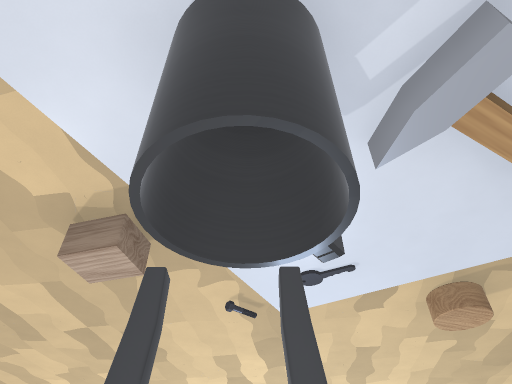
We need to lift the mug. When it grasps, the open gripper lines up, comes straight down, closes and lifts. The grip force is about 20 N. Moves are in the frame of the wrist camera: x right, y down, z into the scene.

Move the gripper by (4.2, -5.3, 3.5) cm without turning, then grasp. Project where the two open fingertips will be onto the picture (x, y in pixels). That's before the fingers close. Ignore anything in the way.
(288, 128) and (374, 128)

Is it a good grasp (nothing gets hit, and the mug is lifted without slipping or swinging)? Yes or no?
Yes
